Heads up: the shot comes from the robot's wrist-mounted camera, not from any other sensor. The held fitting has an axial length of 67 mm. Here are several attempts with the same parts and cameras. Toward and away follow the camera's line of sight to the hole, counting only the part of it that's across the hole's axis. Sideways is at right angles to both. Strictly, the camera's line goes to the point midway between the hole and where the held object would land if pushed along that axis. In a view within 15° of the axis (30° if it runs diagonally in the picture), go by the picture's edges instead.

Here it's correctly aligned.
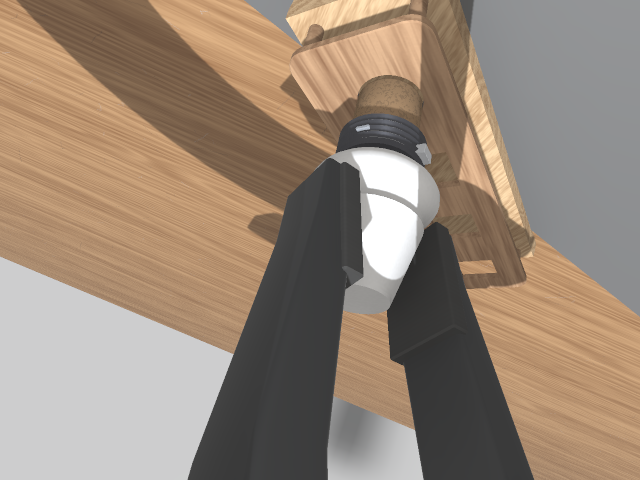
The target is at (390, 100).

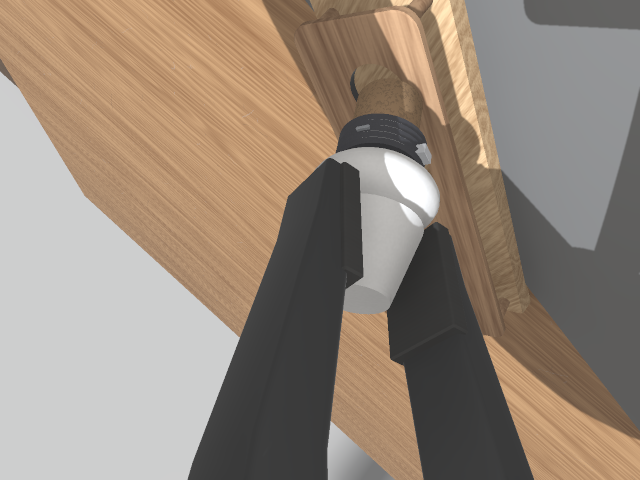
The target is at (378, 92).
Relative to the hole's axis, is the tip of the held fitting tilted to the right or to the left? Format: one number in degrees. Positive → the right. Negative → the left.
-19
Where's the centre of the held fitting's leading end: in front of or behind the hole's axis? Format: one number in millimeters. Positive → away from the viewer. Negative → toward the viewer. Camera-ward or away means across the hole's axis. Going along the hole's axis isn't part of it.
-4
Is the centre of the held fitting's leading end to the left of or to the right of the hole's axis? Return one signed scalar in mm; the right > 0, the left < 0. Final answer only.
5
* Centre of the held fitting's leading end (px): (390, 102)

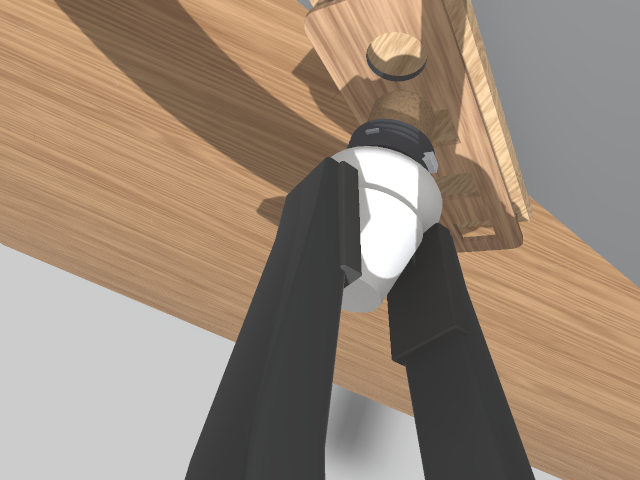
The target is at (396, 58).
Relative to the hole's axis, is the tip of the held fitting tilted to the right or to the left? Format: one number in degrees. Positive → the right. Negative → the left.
6
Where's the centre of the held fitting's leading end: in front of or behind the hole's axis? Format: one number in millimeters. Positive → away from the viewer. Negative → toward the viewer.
1
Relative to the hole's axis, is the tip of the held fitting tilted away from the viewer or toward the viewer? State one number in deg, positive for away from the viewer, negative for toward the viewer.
6
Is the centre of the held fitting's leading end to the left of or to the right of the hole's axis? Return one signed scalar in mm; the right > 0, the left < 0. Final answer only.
5
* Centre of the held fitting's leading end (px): (403, 115)

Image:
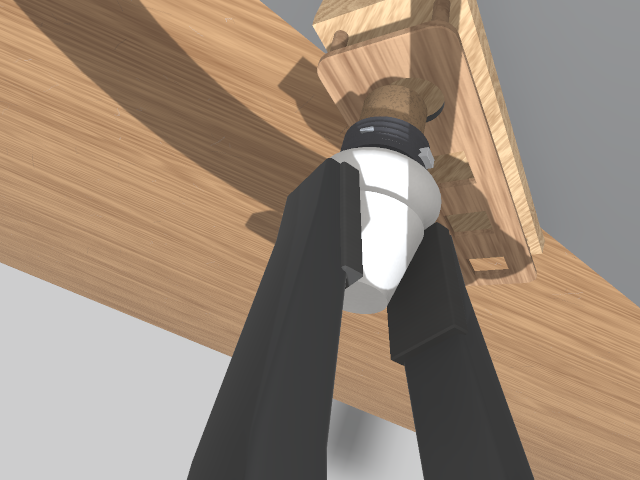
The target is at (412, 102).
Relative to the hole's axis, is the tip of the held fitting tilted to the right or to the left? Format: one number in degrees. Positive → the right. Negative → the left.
3
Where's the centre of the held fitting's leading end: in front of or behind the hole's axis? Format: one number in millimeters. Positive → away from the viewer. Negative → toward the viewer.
-4
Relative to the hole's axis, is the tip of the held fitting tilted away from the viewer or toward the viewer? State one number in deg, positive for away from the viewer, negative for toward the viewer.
2
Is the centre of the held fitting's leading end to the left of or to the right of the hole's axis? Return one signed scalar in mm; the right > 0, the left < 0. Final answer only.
-5
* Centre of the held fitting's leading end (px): (395, 109)

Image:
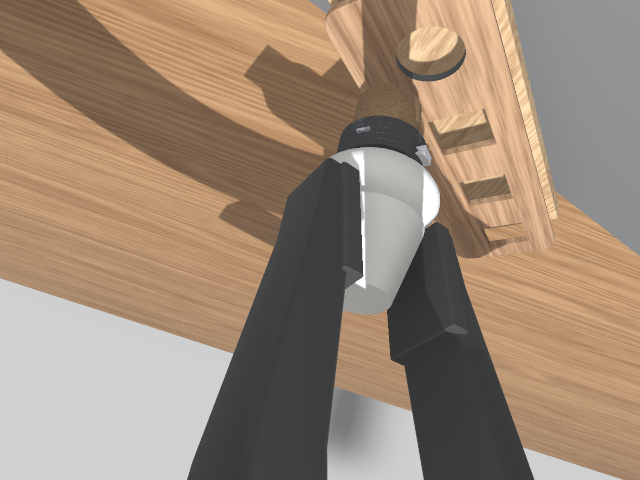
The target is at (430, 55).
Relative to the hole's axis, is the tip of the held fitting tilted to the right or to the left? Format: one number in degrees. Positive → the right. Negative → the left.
4
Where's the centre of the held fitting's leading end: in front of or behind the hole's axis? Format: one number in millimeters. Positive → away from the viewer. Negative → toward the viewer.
12
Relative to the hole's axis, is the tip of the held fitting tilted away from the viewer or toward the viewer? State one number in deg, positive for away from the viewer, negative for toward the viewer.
4
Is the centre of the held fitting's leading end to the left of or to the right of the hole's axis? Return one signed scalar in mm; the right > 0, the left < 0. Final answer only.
-12
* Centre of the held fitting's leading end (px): (389, 107)

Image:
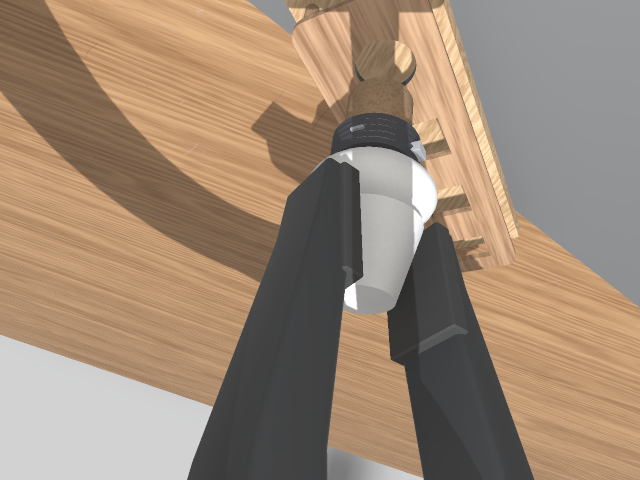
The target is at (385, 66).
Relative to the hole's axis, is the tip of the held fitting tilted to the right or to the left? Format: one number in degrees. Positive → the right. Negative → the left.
2
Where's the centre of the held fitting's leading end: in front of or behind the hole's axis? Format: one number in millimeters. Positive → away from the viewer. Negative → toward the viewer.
-2
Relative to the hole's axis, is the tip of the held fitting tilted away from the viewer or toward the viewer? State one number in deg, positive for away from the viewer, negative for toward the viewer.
-6
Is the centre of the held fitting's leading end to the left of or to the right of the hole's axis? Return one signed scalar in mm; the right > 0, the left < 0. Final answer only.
-1
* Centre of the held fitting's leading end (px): (380, 101)

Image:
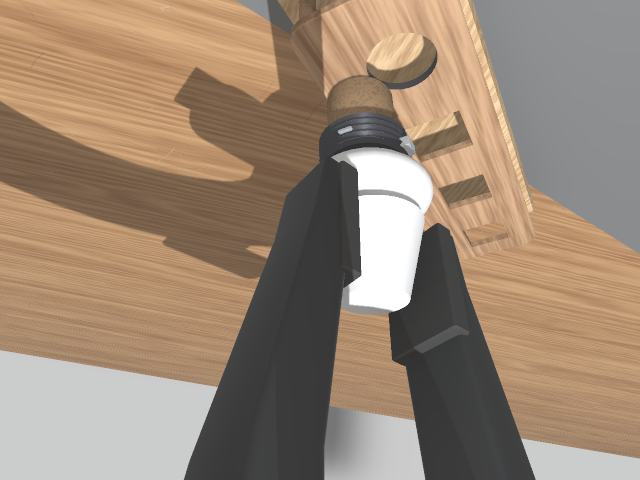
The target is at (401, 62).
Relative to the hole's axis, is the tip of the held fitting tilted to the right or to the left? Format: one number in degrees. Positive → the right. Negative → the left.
1
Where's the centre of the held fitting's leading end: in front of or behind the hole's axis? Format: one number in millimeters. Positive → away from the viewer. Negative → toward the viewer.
11
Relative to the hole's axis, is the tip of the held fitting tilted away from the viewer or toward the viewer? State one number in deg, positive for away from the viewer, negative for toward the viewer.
-1
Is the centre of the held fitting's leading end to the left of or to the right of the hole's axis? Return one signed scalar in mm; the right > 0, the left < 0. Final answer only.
-14
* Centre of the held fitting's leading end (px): (359, 99)

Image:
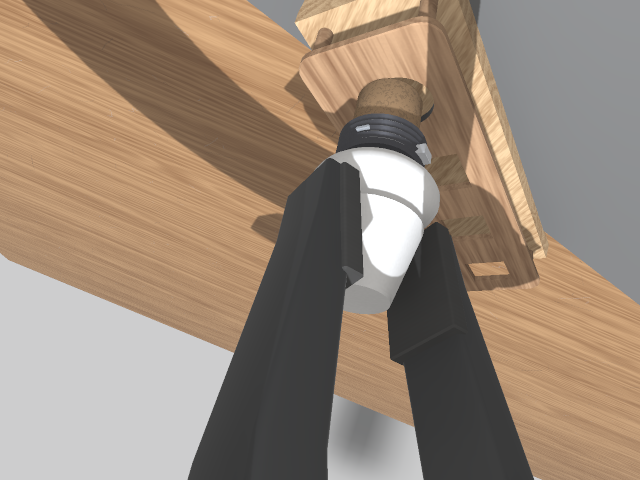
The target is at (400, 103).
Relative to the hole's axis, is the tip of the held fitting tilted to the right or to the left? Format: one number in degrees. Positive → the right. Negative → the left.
0
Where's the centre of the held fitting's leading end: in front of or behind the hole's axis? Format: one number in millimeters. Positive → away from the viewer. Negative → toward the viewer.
0
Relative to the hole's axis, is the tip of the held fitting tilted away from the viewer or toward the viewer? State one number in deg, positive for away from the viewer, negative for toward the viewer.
0
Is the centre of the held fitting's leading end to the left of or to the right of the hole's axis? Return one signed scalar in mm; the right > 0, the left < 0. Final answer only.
-3
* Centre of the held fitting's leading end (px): (390, 102)
